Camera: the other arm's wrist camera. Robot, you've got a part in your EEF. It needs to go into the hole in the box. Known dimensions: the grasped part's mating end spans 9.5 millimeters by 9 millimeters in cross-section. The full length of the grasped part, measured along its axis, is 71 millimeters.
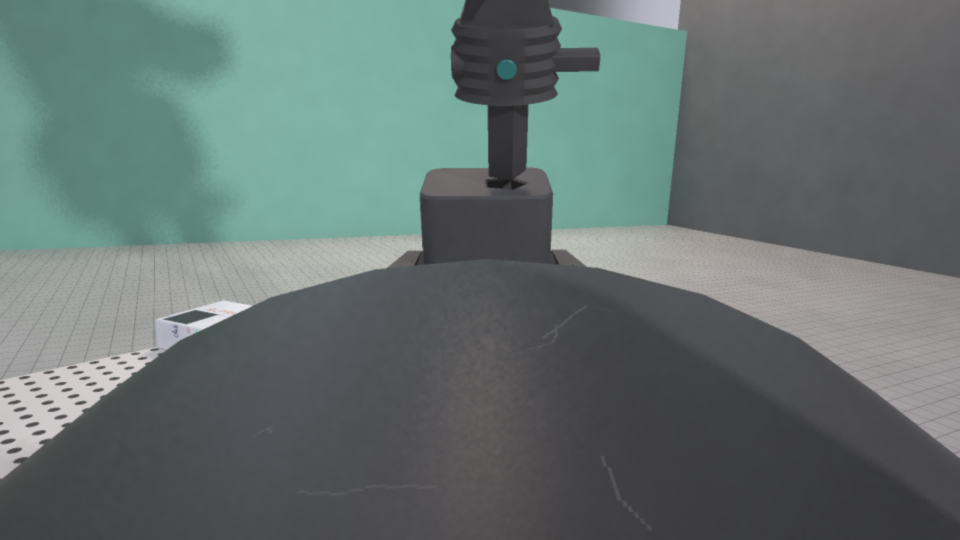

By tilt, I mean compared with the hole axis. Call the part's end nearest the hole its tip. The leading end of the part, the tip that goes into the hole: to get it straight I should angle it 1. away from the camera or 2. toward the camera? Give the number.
2
